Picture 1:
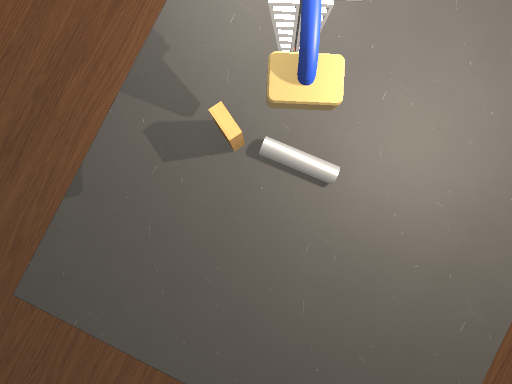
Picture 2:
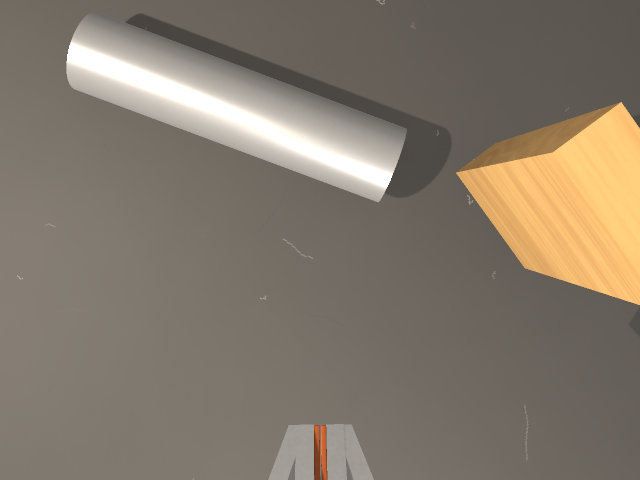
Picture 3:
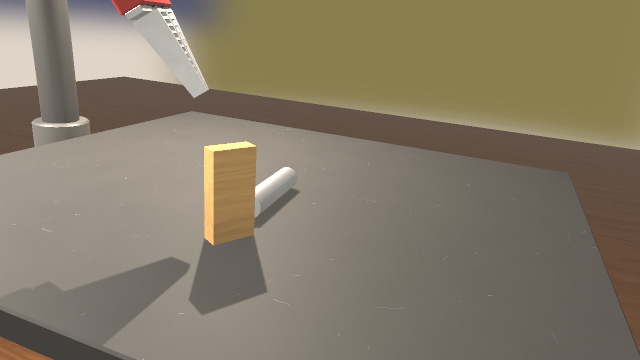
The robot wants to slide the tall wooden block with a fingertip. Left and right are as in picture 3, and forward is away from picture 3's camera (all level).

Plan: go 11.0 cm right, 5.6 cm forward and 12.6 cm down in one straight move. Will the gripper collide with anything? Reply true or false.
true
